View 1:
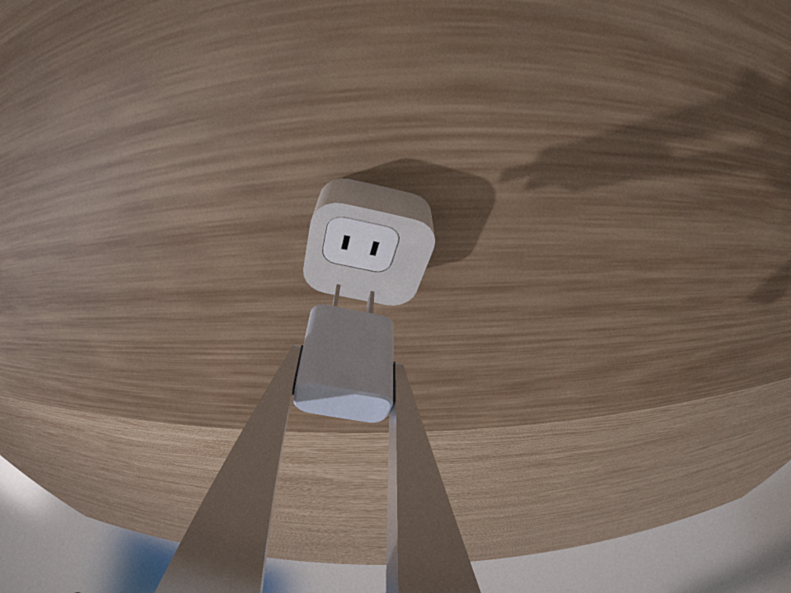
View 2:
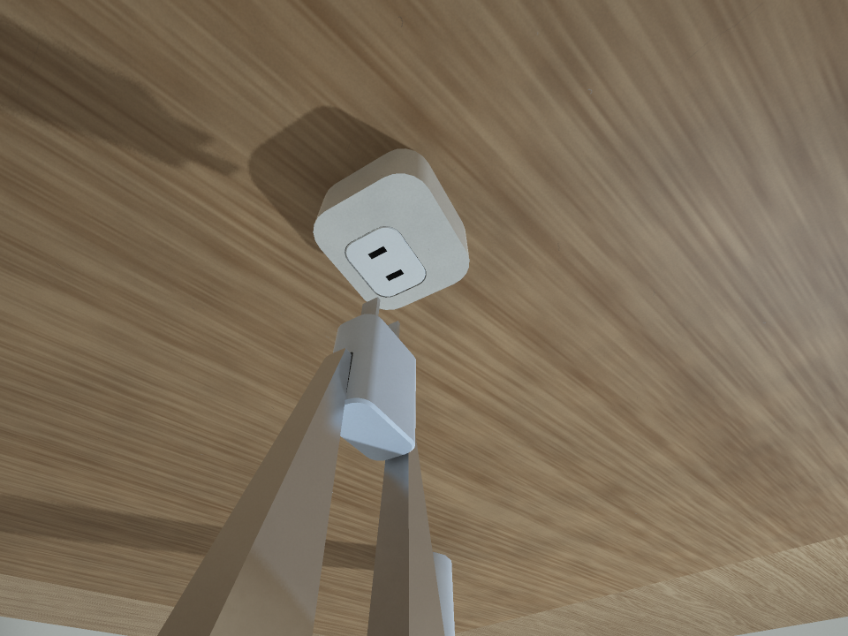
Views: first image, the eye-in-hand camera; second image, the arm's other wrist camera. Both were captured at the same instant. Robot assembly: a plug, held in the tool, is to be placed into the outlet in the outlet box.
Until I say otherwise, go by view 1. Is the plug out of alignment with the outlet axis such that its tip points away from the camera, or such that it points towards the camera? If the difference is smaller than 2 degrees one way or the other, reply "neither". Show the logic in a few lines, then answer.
If it were straight, the plug would be seen about 42° from end-on
It's seen about 42° from end-on
Its tail end leans 42 - 42 = 0°
Final answer: neither

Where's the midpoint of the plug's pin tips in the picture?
[354, 293]

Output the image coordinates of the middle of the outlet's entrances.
[360, 245]

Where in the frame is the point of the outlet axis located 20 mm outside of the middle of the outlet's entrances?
[356, 274]

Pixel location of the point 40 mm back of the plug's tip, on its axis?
[344, 381]

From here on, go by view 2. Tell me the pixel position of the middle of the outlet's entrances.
[386, 264]

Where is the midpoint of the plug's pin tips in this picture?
[381, 313]

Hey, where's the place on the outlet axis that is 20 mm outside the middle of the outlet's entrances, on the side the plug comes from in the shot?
[382, 295]

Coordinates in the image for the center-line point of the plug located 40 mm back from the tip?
[371, 406]

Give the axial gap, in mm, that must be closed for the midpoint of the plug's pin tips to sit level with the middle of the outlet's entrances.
30.4 mm

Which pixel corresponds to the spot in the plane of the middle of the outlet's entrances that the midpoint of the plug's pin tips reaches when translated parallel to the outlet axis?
[387, 263]

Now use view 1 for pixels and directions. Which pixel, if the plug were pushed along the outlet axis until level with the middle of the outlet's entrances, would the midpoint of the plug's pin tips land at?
[359, 246]
